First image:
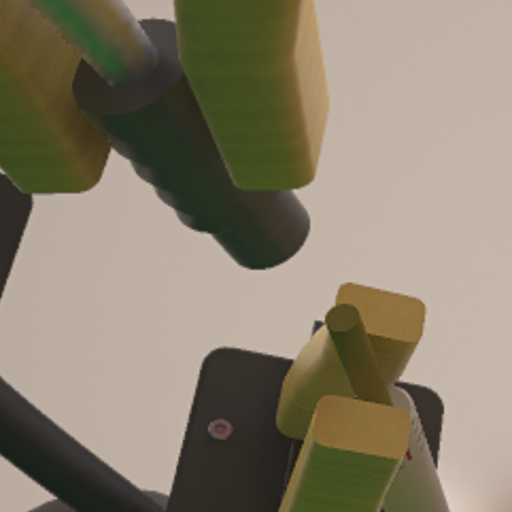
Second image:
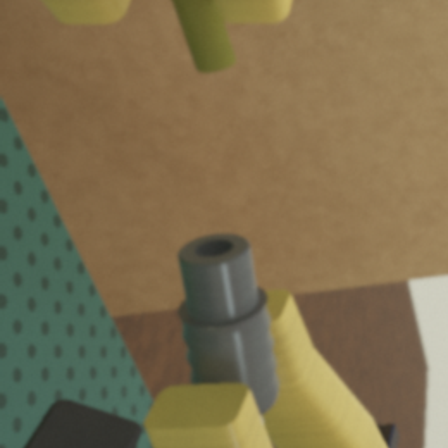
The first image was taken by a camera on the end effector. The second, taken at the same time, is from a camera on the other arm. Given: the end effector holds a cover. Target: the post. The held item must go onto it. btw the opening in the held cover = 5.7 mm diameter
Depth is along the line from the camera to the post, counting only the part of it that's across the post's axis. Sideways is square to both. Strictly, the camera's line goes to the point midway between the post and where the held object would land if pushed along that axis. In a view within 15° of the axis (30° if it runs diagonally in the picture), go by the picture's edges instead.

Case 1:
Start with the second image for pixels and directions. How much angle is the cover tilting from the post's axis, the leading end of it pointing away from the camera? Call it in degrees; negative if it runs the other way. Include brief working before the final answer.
Leading end at (214, 248)
20 mm back along its center line: (231, 355)
If it were straight, that would be at (251, 342)
The difference has a component of 7.0 px toward the camera
At about 3.79 px/mm, that's 7.0 / 3.79 = 1.8 mm
Its tail end leans asin(1.8 / 20) = 5° that way, so its leading end points away from the camera
Answer: +5
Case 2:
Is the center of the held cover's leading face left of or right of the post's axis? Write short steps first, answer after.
Leading end at (214, 248), post at (216, 64)
Gap along the axis ≈ 30.3 mm
Pushed straight on, it lands at (144, 70)
Its miss has a component of 69.7 px left
Scale that way ≈ 7.93 px/mm
Offset = 69.7 / 7.93 = 8.8 mm
Answer: left
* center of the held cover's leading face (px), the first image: (270, 234)
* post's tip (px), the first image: (342, 317)
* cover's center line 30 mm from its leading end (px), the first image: (125, 58)
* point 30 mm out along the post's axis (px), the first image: (286, 177)
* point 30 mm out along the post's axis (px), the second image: (276, 241)
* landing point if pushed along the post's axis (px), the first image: (330, 372)
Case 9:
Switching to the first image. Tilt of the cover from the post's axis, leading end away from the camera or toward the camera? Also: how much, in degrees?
away, 1°
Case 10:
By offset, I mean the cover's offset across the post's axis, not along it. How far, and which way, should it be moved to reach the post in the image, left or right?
4.5 mm right
